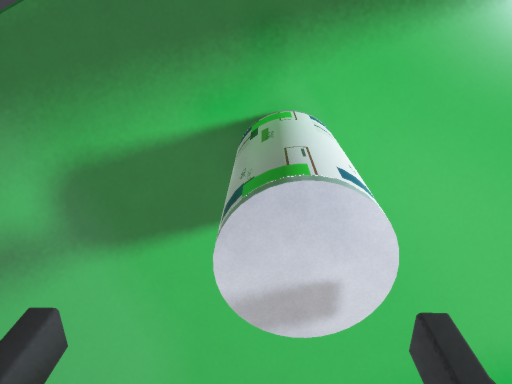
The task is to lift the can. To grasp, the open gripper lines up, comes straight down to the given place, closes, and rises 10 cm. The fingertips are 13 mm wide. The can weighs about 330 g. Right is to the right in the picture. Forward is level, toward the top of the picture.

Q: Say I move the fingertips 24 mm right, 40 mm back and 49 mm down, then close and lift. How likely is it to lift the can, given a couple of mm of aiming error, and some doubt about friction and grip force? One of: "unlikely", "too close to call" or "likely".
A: unlikely
